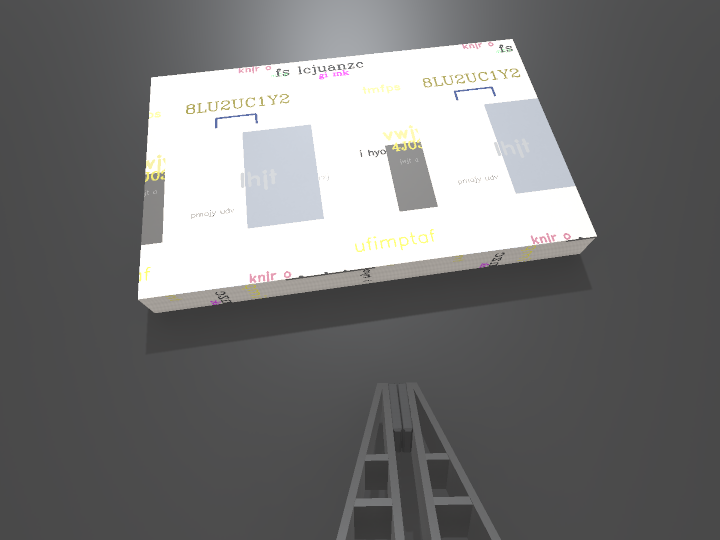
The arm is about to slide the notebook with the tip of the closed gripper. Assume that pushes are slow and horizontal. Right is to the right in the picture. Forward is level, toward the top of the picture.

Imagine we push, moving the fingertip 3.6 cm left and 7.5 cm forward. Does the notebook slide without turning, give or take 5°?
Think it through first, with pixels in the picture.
The push goes from (396, 394) to (281, 162).
In the picture, it goes mostly up.
The center of mass is at (353, 160).
The push's line passes left of the center of mass.
Pushing up, left of the center of mass, turns it clockwise.
Answer: No.
